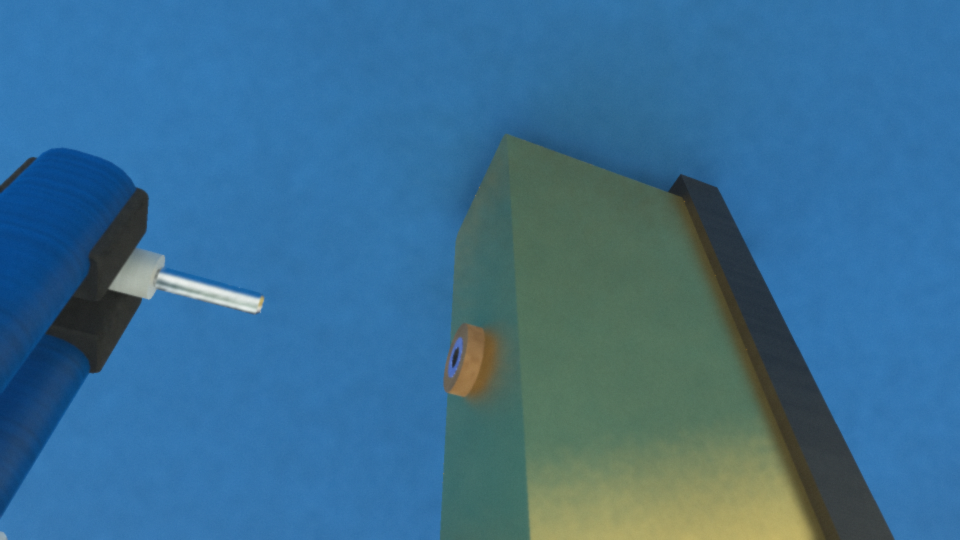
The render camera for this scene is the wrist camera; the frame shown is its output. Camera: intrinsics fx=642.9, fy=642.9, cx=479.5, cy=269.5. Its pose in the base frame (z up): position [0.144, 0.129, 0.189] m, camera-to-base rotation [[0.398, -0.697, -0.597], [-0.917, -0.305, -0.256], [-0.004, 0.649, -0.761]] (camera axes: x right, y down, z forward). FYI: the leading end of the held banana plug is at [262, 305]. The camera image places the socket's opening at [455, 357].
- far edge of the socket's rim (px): [453, 356]
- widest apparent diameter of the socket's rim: 22 px
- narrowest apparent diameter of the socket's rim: 5 px
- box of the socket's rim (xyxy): [451, 346, 459, 368]
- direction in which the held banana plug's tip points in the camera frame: [0.93, 0.28, 0.24]
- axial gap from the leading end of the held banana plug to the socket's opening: 37 mm
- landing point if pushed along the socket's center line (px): [456, 357]
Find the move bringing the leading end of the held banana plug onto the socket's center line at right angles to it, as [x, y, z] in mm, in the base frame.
[-0.7, 0.0, -0.6]
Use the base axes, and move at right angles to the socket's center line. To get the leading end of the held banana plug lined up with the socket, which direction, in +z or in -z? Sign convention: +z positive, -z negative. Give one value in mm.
-1
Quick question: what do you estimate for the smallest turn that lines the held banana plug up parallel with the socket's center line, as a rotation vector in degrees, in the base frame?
[0, 0, 0]
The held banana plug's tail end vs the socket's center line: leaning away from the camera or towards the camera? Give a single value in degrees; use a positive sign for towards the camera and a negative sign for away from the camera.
0
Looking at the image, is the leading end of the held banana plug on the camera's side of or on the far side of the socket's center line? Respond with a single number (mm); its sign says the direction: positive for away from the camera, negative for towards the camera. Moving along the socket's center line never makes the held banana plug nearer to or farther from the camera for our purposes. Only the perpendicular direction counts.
-1
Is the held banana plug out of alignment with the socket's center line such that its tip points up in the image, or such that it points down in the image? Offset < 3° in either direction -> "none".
none
